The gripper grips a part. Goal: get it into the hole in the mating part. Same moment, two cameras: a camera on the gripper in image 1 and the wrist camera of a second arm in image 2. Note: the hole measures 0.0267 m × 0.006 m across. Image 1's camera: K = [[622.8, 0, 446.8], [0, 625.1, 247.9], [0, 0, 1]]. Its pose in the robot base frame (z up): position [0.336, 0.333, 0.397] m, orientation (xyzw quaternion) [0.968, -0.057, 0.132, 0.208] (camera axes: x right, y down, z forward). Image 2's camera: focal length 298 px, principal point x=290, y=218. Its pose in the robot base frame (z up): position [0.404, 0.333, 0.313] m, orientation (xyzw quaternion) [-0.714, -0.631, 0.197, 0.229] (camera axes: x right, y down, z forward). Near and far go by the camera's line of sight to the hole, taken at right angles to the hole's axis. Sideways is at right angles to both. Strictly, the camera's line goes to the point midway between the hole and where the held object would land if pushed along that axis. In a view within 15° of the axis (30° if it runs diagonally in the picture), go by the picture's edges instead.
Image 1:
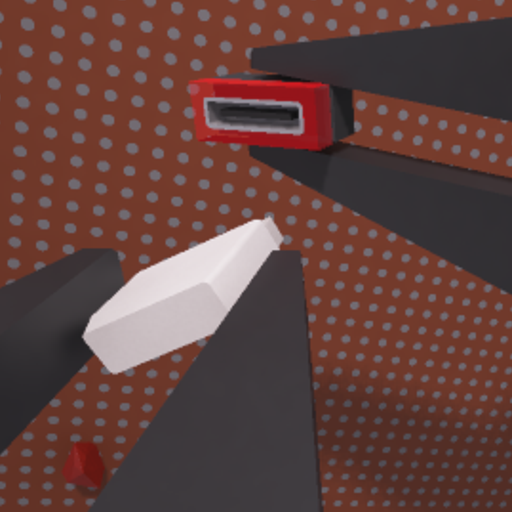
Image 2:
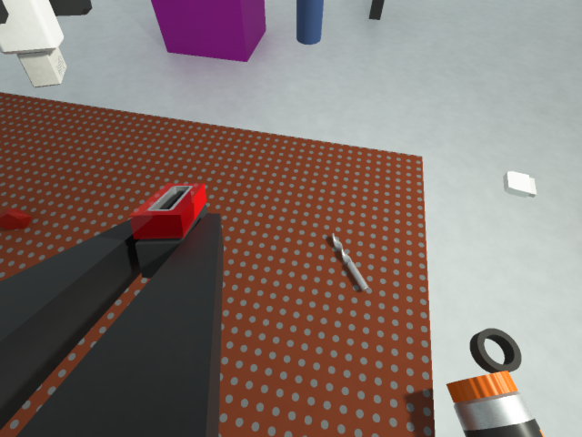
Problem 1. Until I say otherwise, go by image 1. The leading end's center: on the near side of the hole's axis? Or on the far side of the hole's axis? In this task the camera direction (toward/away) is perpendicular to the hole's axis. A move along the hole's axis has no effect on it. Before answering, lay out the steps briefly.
Image 1: leading end at x=224, y=251, hole at x=252, y=115
Image 2: leading end at x=52, y=76, hole at x=172, y=196
Let g be the gap along the axis, d the offset away from image 1's camera, and s the offset downward in image 1
s ≈ 25.3 mm
In image 1 it looks 14.9 mm out along the axis: 0.57 g + 0.81 d - 0.11 s = 14.9
In image 2 it looks 34.6 mm out along the axis: 0.96 g + 0.29 d - 0.03 s = 34.6
Solving: g = 38.4 mm, d = -5.2 mm
=> Near side
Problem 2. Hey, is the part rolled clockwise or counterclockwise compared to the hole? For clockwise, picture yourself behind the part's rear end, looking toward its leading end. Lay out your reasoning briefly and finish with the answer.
Across its leading end, its midline runs from x=216, y=240 to x=231, y=262
Matched to the hole, that would run from x=222, y=239 to x=226, y=263
So it's rolled about 25° counterclockwise
=> Counterclockwise
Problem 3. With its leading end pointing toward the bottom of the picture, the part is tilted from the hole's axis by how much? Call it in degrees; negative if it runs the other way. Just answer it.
-9
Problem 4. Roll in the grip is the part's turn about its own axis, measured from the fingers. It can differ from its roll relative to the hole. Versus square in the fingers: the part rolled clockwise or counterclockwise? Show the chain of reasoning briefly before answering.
Across its leading end, its midline runs from x=216, y=240 to x=231, y=262
Square in the fingers, that would run from x=222, y=239 to x=226, y=263
So it's rolled about 25° counterclockwise
=> Counterclockwise
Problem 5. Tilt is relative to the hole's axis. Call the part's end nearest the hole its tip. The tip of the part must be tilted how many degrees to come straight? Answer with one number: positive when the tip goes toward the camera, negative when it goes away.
+12°
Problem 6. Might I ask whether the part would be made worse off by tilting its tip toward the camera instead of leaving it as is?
No
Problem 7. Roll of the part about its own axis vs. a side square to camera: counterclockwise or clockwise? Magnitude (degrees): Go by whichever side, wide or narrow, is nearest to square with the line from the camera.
Clockwise, 22°
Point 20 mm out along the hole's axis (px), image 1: x=203, y=130
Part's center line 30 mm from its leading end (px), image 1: x=158, y=328
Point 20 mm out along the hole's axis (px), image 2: x=164, y=140
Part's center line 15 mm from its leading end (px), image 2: x=19, y=6
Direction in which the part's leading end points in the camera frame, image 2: [0.03, 0.80, 0.60]
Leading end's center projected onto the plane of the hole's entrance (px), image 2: x=89, y=212
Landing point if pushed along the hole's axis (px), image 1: x=312, y=199
